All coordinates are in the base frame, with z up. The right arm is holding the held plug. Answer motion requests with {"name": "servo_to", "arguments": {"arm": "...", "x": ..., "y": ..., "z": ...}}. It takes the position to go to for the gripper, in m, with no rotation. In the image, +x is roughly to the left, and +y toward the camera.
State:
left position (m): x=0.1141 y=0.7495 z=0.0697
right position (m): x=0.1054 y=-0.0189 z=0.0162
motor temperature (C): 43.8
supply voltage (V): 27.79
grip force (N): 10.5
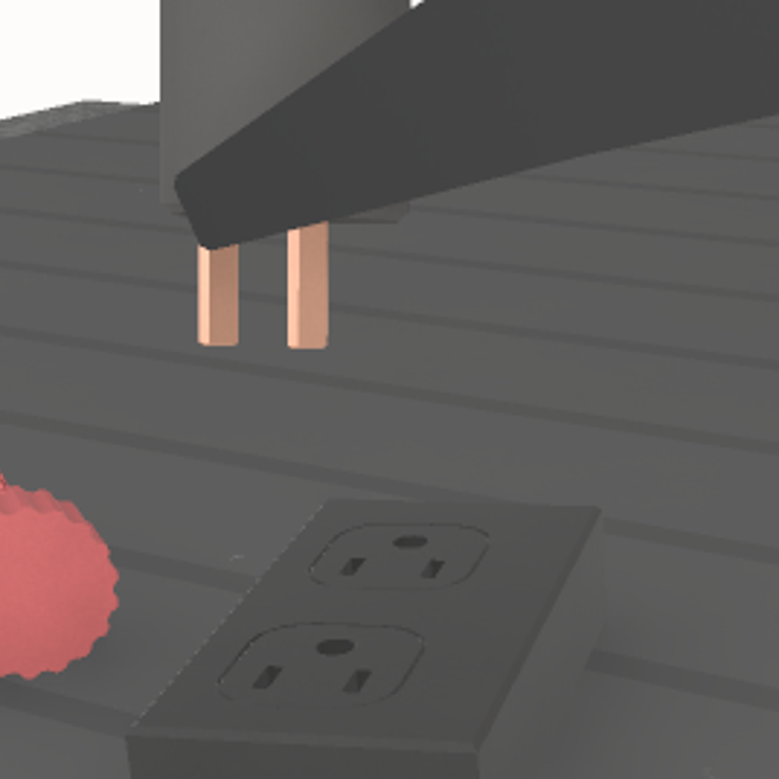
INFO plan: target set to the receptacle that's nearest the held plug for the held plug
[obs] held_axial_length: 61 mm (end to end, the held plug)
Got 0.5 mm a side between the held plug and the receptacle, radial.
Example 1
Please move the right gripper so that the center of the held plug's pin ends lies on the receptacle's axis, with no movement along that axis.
{"name": "servo_to", "arguments": {"arm": "right", "x": 0.1050, "y": -0.0264, "z": 0.0162}}
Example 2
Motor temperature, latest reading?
43.8 C
